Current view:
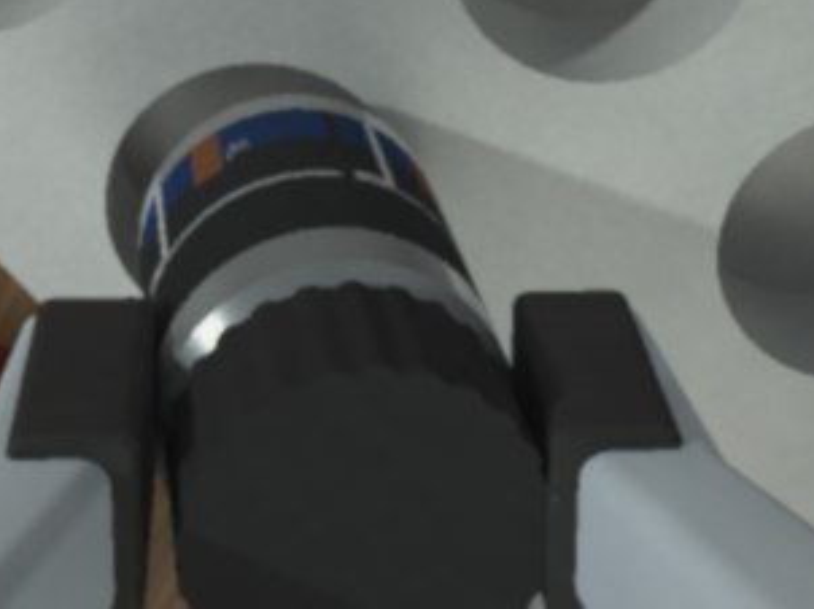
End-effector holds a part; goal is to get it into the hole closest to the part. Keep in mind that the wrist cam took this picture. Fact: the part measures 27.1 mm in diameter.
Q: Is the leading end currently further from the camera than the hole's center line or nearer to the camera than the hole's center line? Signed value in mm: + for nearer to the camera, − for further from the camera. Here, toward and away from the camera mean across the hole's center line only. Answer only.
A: -1
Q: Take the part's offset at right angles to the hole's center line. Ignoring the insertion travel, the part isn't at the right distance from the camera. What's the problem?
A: It's too far from the camera.
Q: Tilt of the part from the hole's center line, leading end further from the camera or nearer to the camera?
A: Further
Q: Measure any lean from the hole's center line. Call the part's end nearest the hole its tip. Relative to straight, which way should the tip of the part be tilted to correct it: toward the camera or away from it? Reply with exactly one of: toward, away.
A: toward
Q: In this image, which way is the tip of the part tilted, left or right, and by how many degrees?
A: Left, 5.4 degrees
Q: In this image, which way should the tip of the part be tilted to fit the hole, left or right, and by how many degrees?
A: Right, 5.4 degrees
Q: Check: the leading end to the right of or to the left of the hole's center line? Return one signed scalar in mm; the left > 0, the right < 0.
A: -3
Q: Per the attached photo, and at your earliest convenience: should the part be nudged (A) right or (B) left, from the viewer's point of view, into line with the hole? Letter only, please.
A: B
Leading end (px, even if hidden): [286, 225]
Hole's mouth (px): [257, 204]
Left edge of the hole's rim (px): [104, 208]
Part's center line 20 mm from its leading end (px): [313, 332]
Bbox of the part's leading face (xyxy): [160, 107, 409, 339]
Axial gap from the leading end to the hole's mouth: 3 mm
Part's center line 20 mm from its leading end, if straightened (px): [290, 344]
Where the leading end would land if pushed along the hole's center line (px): [285, 211]
